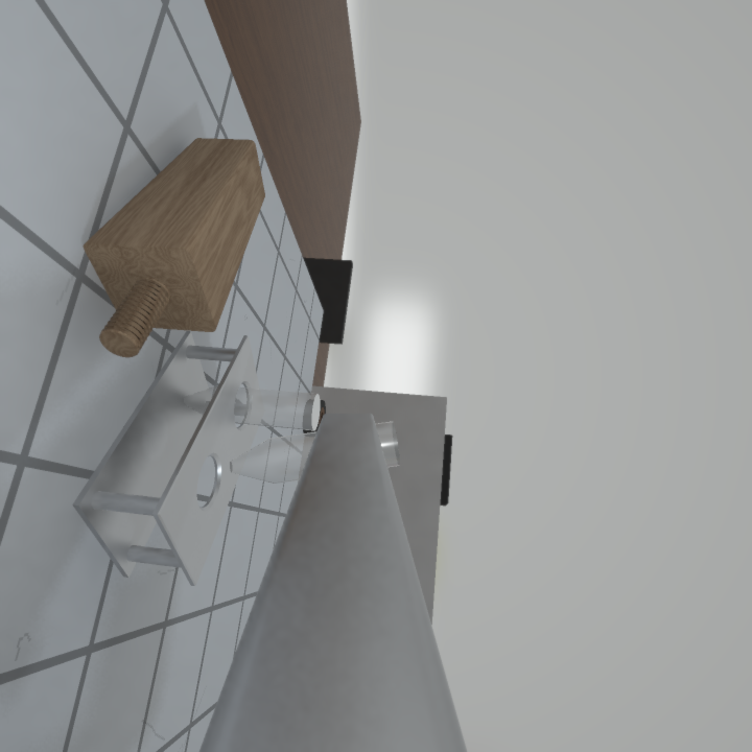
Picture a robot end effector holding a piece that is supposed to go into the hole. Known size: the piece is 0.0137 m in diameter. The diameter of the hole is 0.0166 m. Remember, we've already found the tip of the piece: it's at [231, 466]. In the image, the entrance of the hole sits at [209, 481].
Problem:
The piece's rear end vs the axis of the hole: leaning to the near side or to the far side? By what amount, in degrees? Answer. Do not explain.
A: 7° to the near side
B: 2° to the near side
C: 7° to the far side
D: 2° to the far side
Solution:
C
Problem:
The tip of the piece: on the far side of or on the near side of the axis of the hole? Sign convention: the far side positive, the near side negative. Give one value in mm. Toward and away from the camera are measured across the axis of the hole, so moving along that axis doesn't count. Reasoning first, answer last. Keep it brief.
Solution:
Tip at [231, 466], hole at [209, 481]
Gap along the axis ≈ 10.8 mm
Pushed straight in, it lands at [196, 463]
Its miss has a component of 15.9 px to the near side
Scale that way ≈ 1.29 px/mm
Offset = 15.9 / 1.29 = 12.3 mm
Answer: -12.3
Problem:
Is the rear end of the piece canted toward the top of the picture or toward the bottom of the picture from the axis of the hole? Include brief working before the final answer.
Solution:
Tip at [231, 466]
50 mm back along its center line: [394, 443]
If it were straight, that would be at [396, 483]
The difference has a component of 41.0 px toward the top of the picture
At about 3.39 px/mm, that's 41.0 / 3.39 = 12.1 mm
Its rear end leans asin(12.1 / 50) = 14° that way, so its tip points toward the bottom of the picture
Answer: up
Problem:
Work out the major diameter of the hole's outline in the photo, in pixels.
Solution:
52 px
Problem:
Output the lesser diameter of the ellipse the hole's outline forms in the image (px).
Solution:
20 px
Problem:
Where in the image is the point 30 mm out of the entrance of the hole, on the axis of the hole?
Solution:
[300, 491]
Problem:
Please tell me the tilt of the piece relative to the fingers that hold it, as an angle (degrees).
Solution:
96°
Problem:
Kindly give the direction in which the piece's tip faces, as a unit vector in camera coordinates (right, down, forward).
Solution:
[-0.99, 0.13, -0.06]
